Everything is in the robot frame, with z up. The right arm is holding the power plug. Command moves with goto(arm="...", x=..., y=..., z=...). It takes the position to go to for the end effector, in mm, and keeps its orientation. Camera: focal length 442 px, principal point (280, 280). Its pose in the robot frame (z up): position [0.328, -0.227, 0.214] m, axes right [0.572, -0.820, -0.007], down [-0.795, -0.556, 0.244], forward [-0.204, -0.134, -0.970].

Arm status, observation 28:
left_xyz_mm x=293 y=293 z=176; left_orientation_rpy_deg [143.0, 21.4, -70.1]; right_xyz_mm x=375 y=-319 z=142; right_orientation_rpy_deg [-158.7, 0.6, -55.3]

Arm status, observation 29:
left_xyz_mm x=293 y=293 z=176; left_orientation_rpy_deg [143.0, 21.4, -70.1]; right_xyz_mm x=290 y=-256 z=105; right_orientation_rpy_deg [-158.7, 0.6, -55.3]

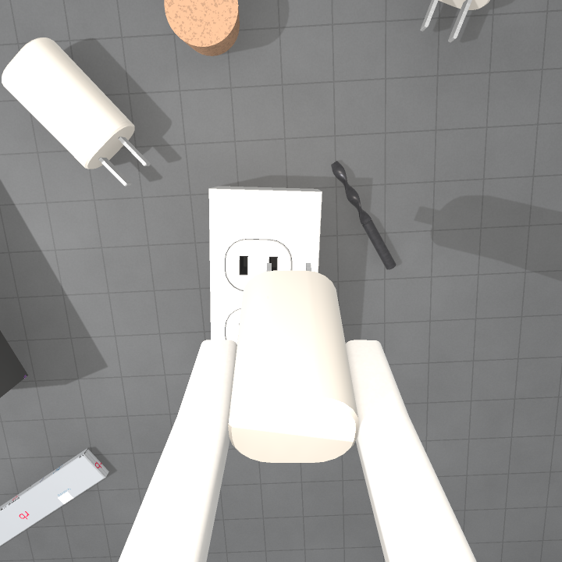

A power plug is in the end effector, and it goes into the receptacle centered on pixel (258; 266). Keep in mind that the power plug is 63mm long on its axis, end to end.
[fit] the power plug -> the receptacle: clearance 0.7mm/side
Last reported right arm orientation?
[-158.7, 0.6, -55.3]
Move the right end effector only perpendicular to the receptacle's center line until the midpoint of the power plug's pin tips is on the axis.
goto(arm="right", x=276, y=-250, z=105)
